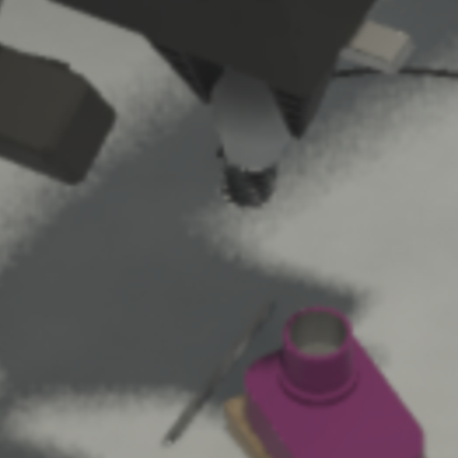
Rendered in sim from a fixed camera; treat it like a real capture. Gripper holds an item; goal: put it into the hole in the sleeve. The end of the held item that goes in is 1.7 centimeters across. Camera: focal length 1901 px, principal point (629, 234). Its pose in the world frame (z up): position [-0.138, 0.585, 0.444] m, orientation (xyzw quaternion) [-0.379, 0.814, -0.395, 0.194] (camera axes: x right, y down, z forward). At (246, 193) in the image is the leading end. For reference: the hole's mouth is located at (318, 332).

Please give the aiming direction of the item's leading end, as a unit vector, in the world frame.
[0.18, 0.16, -0.97]
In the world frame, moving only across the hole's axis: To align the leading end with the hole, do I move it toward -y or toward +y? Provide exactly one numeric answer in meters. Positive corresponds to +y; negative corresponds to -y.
0.0017
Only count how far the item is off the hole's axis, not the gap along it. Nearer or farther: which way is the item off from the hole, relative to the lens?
Farther
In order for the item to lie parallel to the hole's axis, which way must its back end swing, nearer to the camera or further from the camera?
Nearer
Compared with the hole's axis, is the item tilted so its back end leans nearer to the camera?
No
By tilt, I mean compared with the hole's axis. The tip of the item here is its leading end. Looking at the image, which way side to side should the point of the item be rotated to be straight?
Right
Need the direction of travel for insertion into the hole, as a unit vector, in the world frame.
[0.22, -0.02, -0.98]
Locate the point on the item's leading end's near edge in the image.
(247, 209)
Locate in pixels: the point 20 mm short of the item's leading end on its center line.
(252, 144)
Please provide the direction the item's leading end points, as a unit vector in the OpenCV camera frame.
[-0.22, 0.75, 0.63]
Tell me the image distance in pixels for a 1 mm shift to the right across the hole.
3.2
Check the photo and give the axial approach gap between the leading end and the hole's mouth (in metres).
0.0243
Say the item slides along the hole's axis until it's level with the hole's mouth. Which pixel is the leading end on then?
(249, 243)
